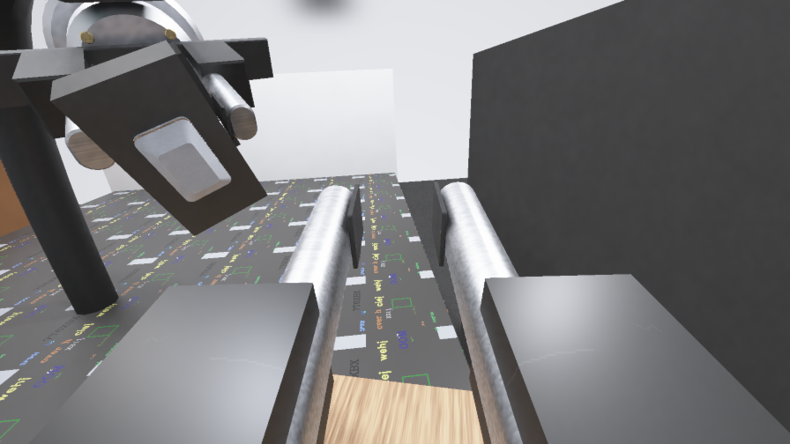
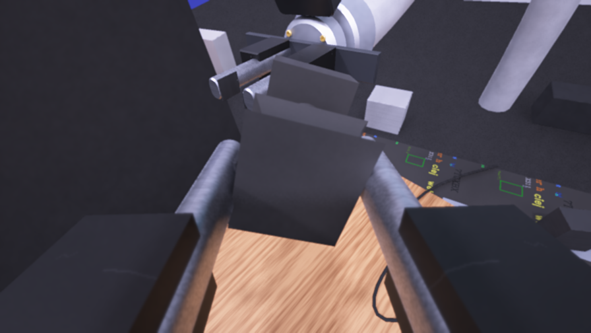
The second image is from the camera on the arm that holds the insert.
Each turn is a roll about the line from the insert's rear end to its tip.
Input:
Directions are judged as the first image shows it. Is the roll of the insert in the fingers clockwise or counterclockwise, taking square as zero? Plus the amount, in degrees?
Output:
Counterclockwise, 16°

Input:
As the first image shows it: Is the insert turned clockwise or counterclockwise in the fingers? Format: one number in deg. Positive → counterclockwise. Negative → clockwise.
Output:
16

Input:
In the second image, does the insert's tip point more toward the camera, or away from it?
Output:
Away

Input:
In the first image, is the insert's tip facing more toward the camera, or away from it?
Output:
Toward

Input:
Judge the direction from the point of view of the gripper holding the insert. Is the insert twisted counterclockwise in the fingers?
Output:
No
